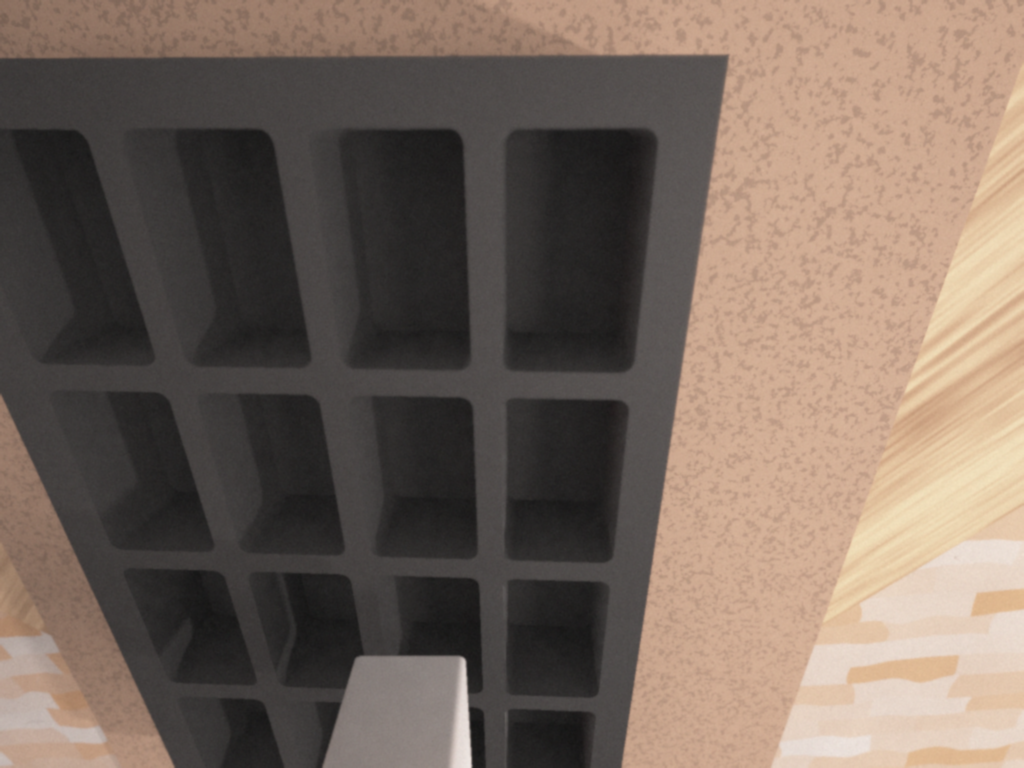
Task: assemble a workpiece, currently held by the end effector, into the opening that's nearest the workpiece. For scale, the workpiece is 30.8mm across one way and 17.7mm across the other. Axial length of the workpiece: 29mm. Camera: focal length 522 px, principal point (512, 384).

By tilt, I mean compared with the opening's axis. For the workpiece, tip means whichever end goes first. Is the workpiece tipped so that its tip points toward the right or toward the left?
Its tip points toward the left.

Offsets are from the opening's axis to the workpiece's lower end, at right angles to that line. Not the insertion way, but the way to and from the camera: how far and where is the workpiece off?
1.1 mm too far from the camera
